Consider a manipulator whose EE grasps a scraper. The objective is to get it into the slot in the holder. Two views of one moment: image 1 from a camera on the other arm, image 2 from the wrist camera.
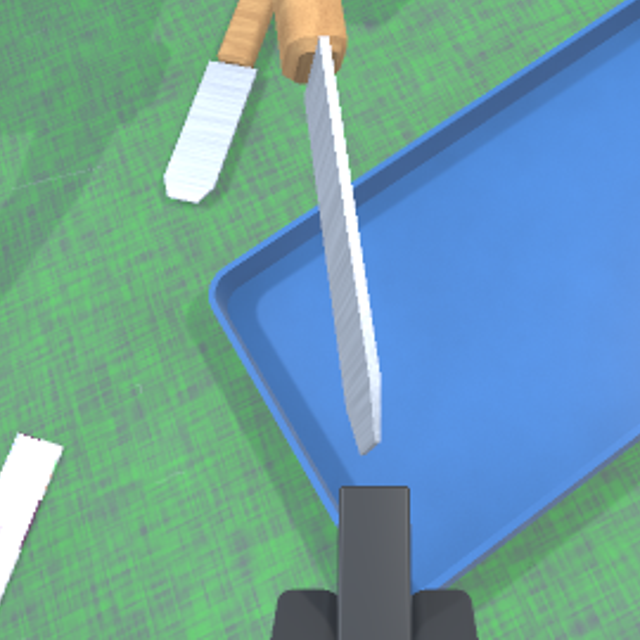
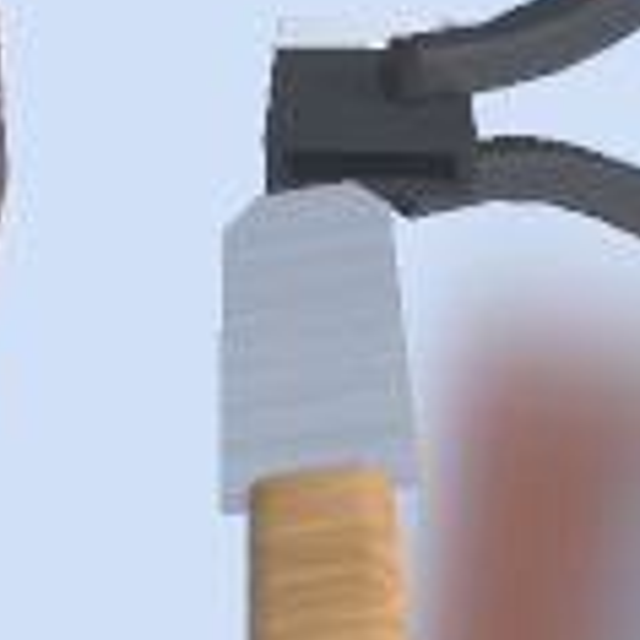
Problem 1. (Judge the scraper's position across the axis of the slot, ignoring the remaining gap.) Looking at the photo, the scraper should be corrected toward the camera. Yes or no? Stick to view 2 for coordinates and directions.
Yes
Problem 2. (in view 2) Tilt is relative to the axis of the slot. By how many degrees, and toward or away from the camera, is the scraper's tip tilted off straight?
9 degrees, toward the camera.
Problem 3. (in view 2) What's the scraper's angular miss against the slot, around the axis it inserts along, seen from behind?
10 degrees counterclockwise
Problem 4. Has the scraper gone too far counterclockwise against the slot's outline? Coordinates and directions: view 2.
Yes
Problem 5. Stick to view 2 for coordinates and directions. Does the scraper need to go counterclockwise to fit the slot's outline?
No
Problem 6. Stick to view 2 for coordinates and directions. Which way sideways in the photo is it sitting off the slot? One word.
left
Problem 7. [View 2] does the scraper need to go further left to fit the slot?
no
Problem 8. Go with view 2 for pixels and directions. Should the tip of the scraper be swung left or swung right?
It should be swung right.
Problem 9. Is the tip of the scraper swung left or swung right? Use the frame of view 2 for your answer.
It's swung left.
